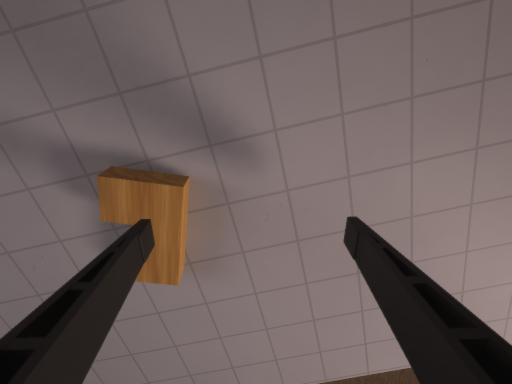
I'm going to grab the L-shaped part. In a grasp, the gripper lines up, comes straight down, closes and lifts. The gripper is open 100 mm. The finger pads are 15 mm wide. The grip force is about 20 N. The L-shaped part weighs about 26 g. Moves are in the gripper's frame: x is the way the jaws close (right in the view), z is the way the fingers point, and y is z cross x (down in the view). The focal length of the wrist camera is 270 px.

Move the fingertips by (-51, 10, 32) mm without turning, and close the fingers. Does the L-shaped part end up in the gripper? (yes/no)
yes

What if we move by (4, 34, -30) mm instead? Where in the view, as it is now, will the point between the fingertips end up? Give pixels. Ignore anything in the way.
(259, 327)
